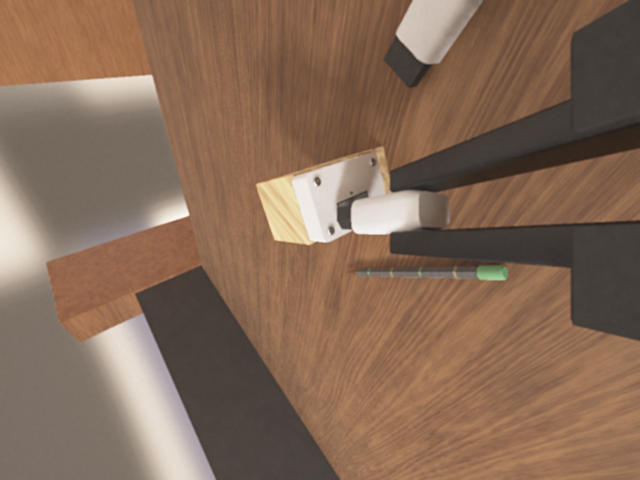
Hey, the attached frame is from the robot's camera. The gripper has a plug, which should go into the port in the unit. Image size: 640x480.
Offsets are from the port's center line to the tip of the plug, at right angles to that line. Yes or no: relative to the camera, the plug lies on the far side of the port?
No

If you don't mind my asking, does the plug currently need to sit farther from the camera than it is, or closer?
farther

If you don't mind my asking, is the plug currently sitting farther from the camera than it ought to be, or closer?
closer

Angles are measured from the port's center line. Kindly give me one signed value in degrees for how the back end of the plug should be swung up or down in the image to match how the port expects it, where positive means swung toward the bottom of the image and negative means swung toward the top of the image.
+4°

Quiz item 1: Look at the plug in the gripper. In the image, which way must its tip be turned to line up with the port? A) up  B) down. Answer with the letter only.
A

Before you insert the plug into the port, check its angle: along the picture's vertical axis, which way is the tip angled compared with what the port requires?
Down

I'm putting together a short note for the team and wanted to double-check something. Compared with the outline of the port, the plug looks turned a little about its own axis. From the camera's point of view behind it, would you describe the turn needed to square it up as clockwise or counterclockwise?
Counterclockwise

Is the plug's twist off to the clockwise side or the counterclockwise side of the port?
clockwise

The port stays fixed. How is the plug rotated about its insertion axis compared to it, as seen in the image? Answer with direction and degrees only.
clockwise 22 degrees

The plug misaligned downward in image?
Yes
